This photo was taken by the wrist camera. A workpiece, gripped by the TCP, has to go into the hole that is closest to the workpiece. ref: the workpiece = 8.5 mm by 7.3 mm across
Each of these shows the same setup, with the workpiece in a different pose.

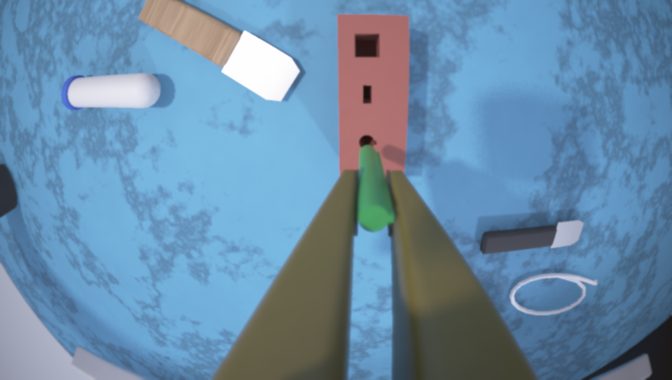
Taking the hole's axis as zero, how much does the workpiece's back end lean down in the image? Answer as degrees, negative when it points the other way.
0
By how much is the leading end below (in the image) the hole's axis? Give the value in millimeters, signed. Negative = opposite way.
0.0
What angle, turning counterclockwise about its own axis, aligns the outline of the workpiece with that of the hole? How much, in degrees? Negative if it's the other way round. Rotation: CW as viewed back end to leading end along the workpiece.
0
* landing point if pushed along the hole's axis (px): (366, 142)
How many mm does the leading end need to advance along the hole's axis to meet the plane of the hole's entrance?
Unclear when looking along the axis: roughly 17 to 32 mm. A look from the side would settle it.

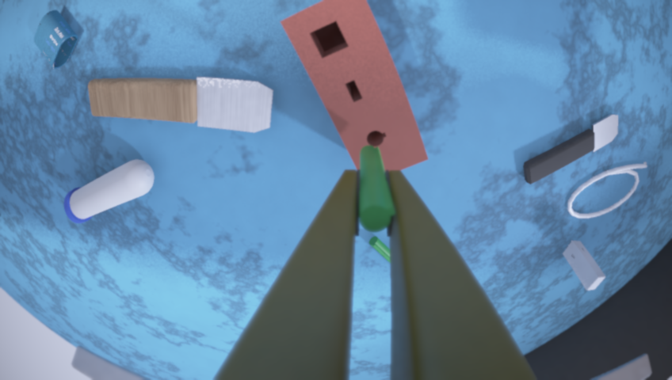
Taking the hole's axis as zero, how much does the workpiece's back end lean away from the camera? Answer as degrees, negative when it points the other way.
-12
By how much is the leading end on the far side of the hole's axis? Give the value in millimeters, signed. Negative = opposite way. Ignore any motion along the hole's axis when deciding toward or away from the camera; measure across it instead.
2.4
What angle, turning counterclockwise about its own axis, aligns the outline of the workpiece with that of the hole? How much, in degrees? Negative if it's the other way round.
-5
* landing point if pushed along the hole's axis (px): (366, 146)
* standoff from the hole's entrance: 7.5 mm

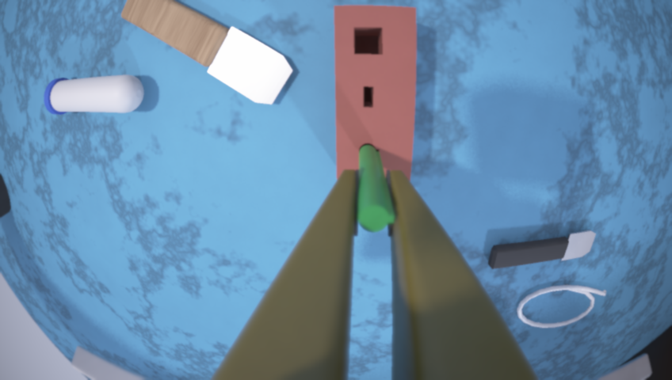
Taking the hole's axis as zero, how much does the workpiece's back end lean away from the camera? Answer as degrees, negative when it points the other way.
0
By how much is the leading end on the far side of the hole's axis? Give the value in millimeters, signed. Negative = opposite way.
0.1
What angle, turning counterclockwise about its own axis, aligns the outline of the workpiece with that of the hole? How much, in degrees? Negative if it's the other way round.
0
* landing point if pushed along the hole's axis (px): (367, 151)
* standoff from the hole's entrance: 2.6 mm

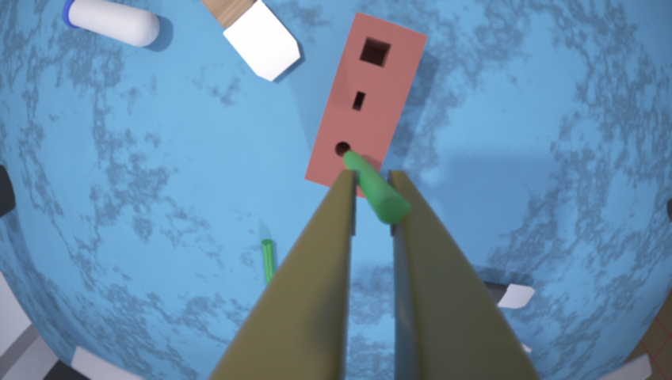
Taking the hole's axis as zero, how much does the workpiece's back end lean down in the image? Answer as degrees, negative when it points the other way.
-3
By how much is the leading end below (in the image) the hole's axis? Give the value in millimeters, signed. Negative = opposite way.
1.3
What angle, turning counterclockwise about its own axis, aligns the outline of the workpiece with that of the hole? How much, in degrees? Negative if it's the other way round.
-18
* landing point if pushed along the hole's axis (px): (352, 152)
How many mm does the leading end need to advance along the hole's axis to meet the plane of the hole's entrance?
Unclear when looking along the axis: roughly 9 to 24 mm. A look from the side would settle it.

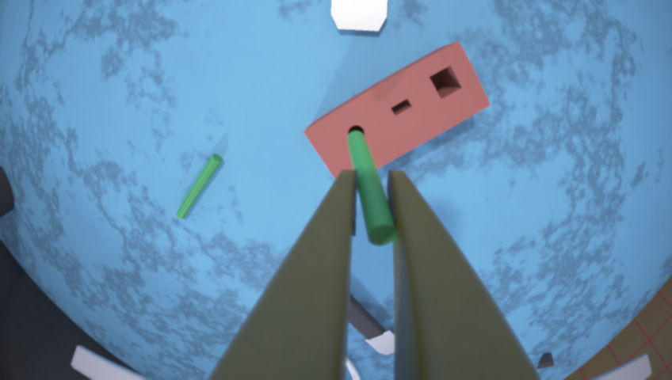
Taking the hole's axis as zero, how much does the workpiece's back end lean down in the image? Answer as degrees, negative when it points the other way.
12
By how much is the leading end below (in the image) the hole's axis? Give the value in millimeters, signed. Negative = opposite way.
0.1
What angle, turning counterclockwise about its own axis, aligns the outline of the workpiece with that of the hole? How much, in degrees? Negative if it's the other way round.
-31
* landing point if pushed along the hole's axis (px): (356, 133)
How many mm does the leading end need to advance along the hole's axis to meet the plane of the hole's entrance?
Unclear when looking along the axis: roughly 8 to 22 mm. A look from the side would settle it.
